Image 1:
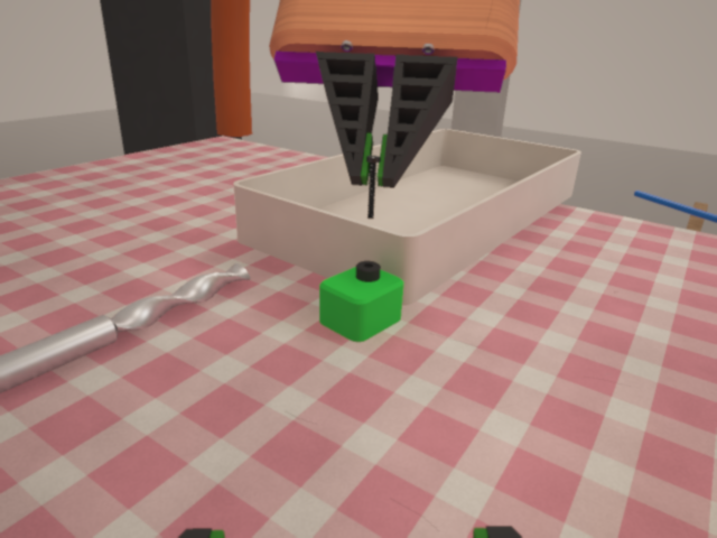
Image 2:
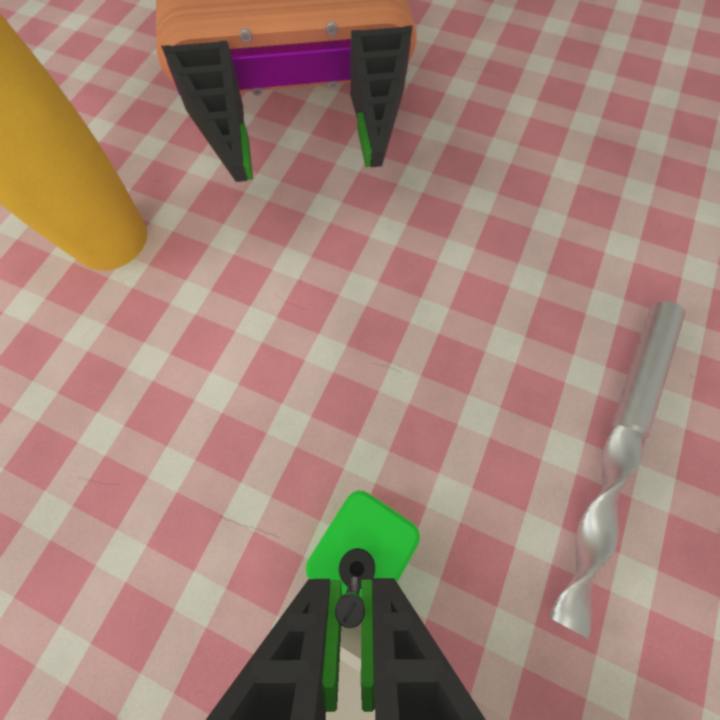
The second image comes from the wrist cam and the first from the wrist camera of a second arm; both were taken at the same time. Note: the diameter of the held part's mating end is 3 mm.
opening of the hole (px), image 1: (368, 265)
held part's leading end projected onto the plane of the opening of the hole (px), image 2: (357, 575)
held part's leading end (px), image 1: (370, 218)

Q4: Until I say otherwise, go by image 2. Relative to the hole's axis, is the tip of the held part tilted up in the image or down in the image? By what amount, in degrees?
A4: 5 deg up

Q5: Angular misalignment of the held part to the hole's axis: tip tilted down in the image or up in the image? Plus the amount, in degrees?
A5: 5 deg up
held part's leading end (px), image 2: (354, 583)
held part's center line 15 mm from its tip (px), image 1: (372, 182)
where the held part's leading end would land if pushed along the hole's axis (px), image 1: (368, 263)

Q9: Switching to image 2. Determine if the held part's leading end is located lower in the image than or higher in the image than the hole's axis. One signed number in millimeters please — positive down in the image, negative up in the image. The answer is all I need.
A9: 1.5

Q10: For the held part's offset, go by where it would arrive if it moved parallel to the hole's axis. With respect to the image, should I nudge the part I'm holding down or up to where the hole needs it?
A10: up
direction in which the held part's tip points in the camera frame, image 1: [-0.04, 0.94, 0.35]
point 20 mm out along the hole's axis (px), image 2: (353, 575)
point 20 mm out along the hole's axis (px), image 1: (370, 221)
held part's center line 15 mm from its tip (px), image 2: (352, 598)
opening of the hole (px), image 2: (356, 569)
